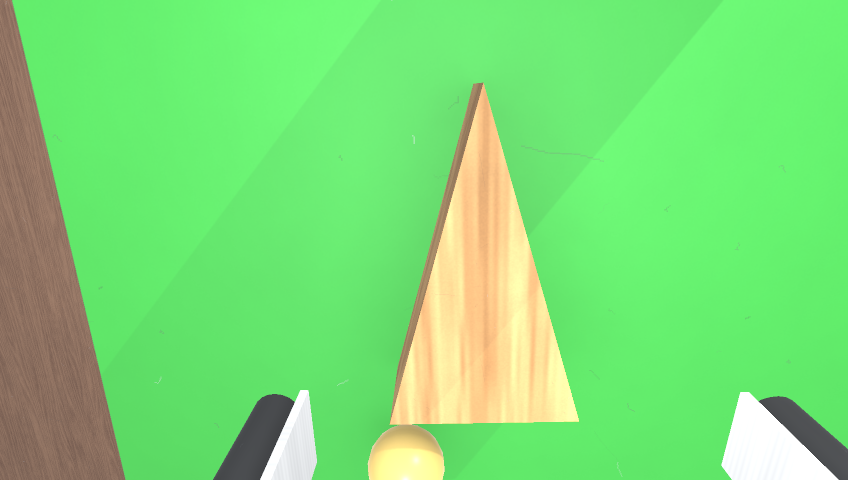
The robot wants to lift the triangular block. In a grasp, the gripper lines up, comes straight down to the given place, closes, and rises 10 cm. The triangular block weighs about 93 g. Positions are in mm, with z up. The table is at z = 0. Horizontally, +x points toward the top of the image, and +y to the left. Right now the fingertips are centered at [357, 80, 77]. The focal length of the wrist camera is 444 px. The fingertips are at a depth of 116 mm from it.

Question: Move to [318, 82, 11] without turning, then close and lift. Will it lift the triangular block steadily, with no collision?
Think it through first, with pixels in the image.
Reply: Open fingertips: [356, 389] and [607, 390]
Their height above the table: 11 mm
Way in: clear.
The fingers overlap it by 26 mm from their tips.
Width at the pads: 69 mm
Once gripped, the pads press on it head-on.
Weight: about 93 g
Center of mass: [478, 304], 39 mm horizontally from the middle of where it's gripped
The pads can hold that.
Answer: Yes
